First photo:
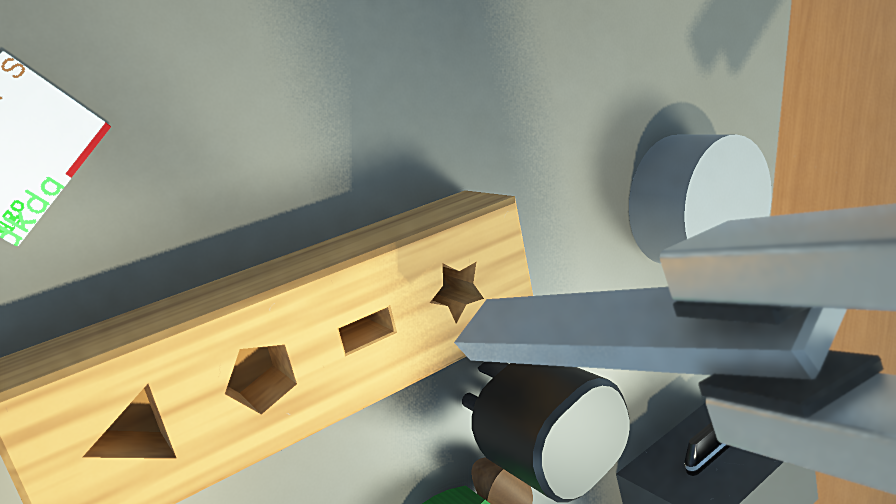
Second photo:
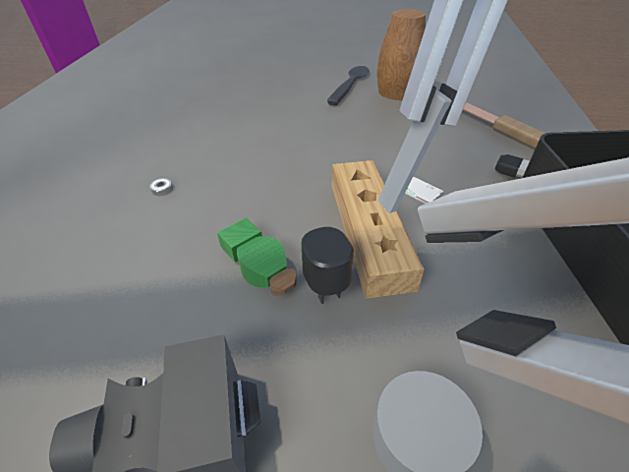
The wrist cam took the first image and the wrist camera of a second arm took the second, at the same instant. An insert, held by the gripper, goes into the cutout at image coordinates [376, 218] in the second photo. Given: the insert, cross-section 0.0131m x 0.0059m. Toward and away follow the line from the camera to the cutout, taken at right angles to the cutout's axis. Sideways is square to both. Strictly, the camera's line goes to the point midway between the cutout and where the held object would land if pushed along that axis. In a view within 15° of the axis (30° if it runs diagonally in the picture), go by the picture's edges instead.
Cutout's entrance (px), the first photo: (367, 330)
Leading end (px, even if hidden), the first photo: (476, 329)
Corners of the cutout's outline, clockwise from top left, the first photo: (339, 328), (388, 307), (395, 331), (346, 354)
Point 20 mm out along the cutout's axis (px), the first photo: (409, 351)
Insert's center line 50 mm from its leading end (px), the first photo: (645, 328)
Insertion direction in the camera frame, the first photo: [-0.55, -0.14, 0.82]
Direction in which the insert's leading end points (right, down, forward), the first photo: [-0.53, 0.09, 0.84]
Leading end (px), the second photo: (386, 206)
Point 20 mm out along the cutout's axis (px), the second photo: (379, 197)
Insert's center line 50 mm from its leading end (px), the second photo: (416, 143)
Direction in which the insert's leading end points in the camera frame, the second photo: [-0.22, 0.69, 0.69]
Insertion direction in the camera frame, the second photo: [0.01, 0.71, 0.70]
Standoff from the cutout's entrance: 24 mm
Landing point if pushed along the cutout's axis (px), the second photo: (382, 232)
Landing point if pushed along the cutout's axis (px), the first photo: (420, 307)

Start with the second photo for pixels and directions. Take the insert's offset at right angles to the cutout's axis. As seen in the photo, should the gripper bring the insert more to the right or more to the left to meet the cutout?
It should bring it more to the left.

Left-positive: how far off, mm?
-5 mm

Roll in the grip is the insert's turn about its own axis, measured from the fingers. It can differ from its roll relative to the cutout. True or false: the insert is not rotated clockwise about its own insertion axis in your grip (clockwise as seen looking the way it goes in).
True

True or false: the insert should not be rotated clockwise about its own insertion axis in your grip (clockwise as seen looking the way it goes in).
False

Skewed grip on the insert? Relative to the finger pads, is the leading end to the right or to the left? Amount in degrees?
0°

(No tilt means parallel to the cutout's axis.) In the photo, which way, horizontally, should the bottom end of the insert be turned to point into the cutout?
Right

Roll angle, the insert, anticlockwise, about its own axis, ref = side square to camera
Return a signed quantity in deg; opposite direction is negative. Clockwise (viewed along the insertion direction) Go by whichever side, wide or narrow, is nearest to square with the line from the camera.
-33

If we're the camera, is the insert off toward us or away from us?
toward us

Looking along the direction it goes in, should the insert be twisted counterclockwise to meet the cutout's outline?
No.

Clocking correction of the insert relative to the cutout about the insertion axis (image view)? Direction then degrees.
CW 25 deg

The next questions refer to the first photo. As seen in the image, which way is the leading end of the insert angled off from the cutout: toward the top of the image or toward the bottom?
bottom

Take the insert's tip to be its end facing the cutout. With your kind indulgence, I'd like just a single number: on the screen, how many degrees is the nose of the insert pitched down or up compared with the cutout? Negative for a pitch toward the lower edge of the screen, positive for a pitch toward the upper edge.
-12°

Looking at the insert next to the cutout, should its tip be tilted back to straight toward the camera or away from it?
Its tip should be tilted back toward the camera.
